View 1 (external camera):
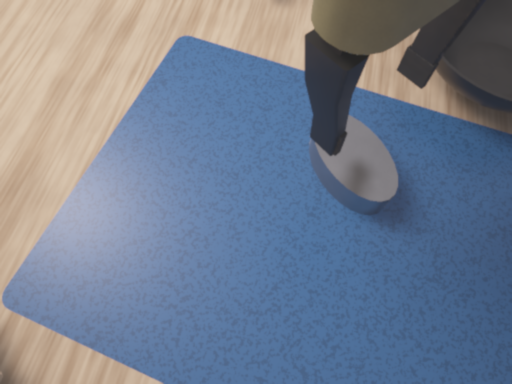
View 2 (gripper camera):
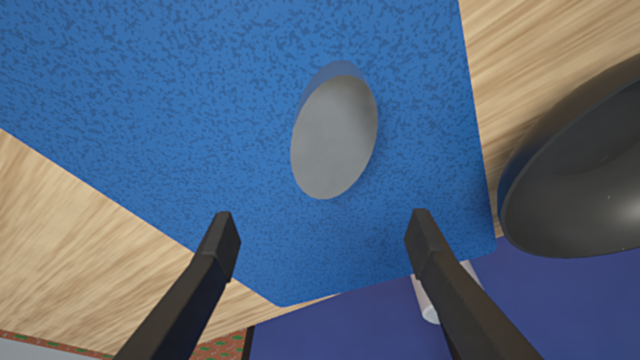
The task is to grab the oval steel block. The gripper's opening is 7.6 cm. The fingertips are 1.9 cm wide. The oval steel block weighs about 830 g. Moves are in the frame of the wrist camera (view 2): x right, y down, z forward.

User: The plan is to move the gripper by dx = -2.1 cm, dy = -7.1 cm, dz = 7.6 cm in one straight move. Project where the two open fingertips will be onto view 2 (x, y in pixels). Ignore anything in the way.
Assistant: (243, 114) and (343, 112)

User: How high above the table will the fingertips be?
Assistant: -1.3 cm

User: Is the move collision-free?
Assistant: No.

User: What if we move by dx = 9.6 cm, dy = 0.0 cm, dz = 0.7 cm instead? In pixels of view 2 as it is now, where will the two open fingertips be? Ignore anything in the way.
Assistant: (444, 224) and (604, 221)

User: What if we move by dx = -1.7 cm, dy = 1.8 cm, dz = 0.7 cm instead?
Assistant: (205, 262) and (365, 260)
